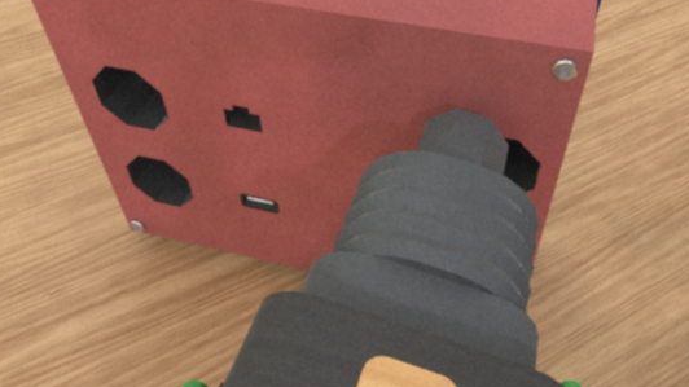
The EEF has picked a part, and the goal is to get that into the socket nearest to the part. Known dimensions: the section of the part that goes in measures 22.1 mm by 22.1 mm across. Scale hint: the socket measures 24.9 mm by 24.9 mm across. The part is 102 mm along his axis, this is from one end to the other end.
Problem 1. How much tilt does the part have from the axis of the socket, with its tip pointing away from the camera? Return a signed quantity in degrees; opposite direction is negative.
0
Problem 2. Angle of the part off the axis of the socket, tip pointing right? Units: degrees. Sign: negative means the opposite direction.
0
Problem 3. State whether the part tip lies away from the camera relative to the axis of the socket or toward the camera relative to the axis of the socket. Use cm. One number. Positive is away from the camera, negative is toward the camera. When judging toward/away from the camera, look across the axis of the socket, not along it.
-1.55
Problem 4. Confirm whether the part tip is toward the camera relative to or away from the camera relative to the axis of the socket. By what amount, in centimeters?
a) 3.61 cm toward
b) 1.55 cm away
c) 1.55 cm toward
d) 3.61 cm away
c
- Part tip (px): (463, 141)
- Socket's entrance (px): (494, 168)
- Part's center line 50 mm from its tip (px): (422, 298)
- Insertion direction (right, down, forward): [0.26, -0.68, 0.69]
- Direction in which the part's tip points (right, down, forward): [0.26, -0.68, 0.69]
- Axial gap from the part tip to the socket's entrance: 0.83 cm
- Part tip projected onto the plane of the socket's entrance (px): (469, 121)
